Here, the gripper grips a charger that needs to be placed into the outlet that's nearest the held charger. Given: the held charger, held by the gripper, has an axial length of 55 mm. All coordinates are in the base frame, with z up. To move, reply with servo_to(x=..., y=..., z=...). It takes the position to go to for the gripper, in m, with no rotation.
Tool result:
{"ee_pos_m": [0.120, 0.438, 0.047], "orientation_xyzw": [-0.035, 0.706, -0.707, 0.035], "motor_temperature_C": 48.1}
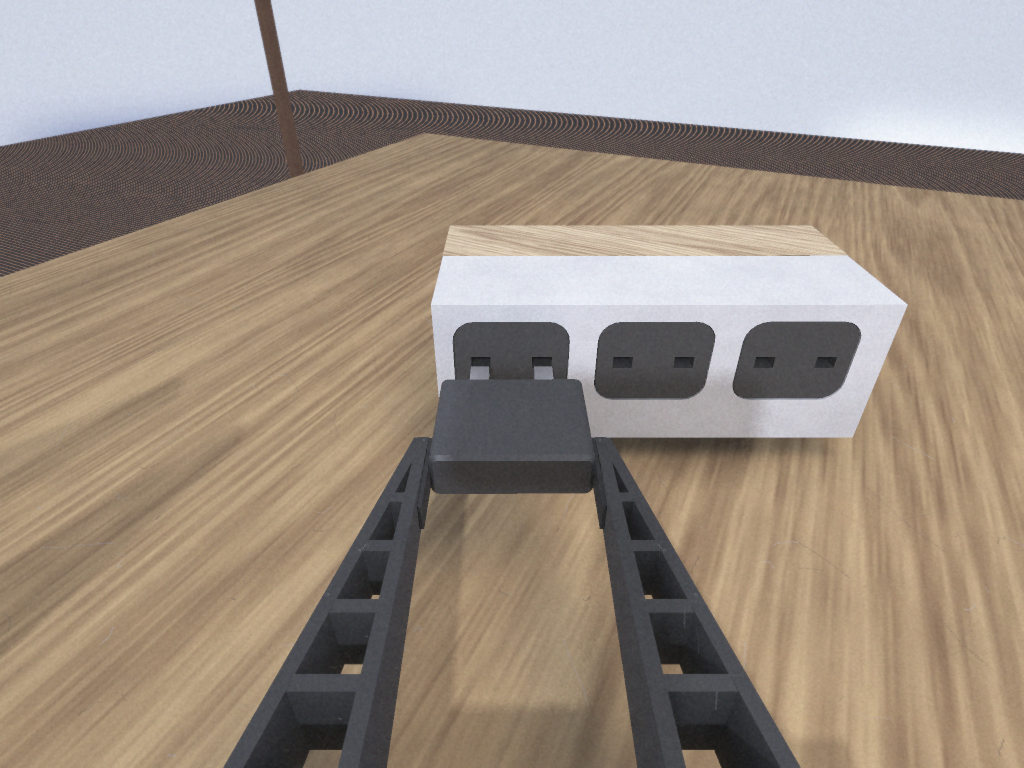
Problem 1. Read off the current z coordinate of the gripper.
0.047 m
